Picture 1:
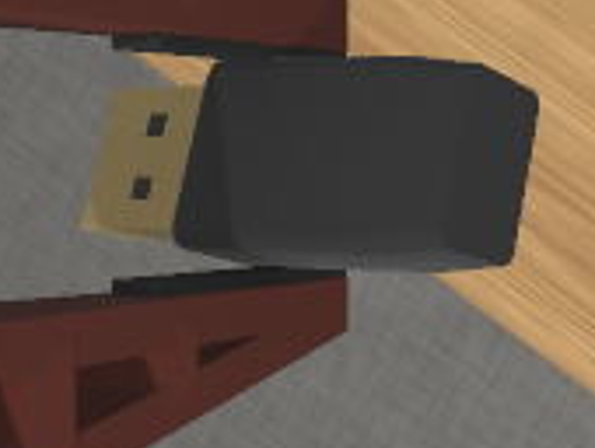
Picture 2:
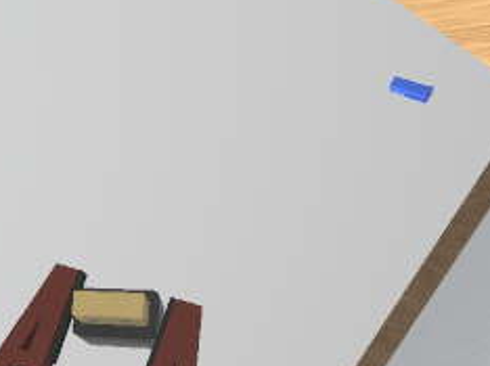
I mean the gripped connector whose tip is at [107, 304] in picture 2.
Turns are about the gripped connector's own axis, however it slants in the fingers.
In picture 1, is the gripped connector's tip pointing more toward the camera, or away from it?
Away
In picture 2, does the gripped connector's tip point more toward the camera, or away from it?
Toward
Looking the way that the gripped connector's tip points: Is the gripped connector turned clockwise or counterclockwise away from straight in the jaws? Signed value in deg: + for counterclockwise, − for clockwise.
-15
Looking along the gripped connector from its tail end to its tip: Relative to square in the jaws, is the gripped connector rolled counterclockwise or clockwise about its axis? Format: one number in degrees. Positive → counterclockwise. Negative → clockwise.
-15
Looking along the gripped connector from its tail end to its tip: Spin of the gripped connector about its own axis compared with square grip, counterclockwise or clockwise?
Clockwise
